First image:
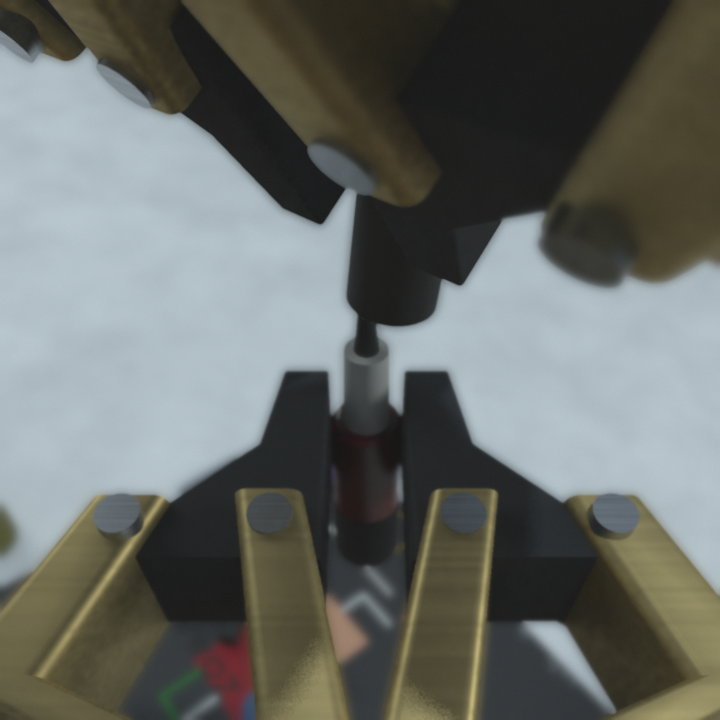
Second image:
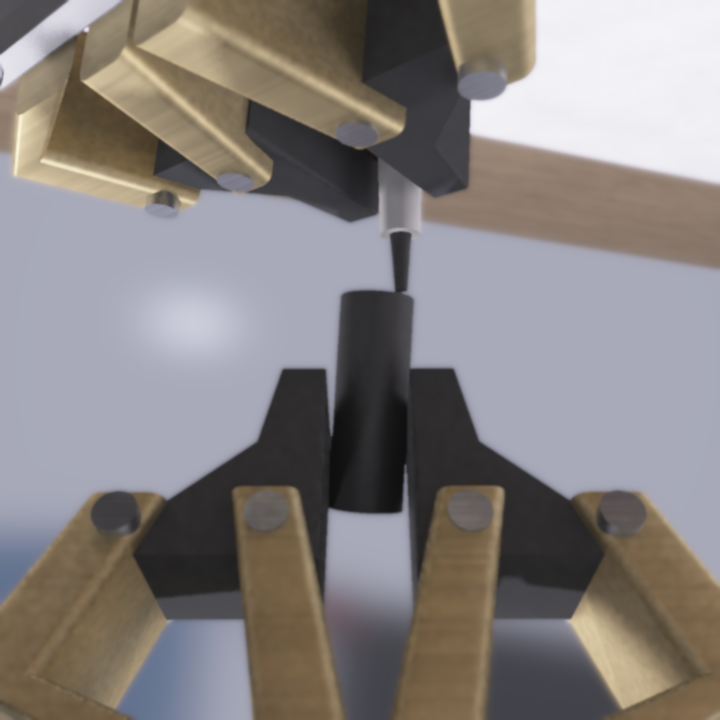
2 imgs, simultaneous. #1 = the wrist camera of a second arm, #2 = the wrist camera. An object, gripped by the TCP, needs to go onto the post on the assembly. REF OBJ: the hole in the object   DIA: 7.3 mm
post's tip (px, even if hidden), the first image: [366, 296]
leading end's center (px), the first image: [391, 300]
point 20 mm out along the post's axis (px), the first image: [366, 120]
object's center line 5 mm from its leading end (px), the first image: [397, 261]
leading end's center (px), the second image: [377, 296]
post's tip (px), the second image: [401, 290]
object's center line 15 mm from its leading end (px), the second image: [371, 408]
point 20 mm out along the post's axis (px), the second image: [402, 440]
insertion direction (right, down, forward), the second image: [0.00, -0.99, 0.17]
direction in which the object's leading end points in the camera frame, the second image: [0.06, -1.00, 0.08]
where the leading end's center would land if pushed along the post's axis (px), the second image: [377, 291]
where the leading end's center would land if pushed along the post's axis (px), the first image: [390, 305]

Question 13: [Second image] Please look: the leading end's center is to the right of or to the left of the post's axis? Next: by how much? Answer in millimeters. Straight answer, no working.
3 mm left

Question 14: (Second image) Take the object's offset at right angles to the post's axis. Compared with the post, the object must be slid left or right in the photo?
Right

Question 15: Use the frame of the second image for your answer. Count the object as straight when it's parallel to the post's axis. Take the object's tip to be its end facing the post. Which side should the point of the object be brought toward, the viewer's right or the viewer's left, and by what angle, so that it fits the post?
The viewer's left, 4°

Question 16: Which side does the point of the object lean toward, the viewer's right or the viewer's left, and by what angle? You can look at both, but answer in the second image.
The viewer's right, 4°

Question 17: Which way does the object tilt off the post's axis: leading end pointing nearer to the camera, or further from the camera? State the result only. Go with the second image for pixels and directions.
nearer

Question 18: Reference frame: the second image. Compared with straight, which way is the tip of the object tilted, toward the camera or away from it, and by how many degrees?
Toward the camera, 5°

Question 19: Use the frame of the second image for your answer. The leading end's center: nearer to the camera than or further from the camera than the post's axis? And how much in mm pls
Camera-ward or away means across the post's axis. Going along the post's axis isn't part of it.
0 mm
